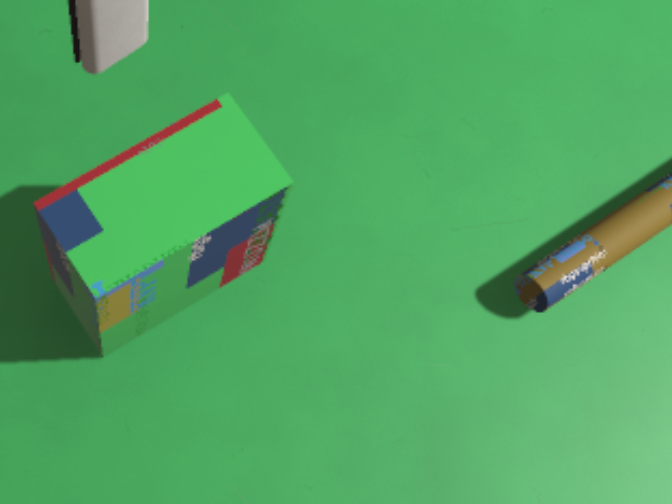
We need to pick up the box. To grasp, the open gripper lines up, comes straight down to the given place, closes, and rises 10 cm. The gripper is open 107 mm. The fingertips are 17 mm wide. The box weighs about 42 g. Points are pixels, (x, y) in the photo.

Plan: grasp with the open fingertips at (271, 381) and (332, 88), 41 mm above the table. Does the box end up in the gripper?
No.
